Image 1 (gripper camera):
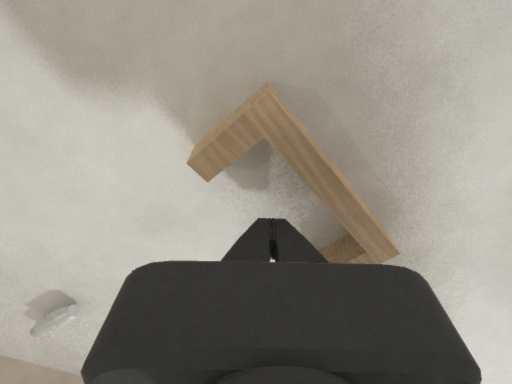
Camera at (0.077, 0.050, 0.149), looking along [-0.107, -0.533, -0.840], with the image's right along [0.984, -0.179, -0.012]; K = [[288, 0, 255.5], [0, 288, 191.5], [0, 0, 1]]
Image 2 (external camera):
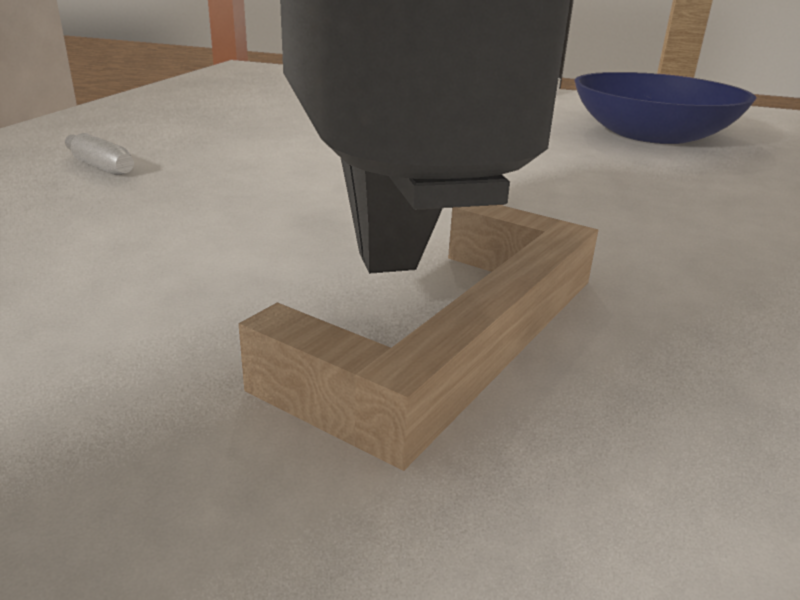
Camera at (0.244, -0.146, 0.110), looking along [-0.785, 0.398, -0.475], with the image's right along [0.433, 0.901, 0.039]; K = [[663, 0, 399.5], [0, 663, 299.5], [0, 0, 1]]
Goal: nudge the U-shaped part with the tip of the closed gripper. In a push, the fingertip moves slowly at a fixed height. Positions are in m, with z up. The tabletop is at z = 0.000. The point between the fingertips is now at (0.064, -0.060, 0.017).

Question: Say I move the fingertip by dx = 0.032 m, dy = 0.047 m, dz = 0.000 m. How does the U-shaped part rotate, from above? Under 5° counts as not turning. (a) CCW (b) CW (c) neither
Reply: b
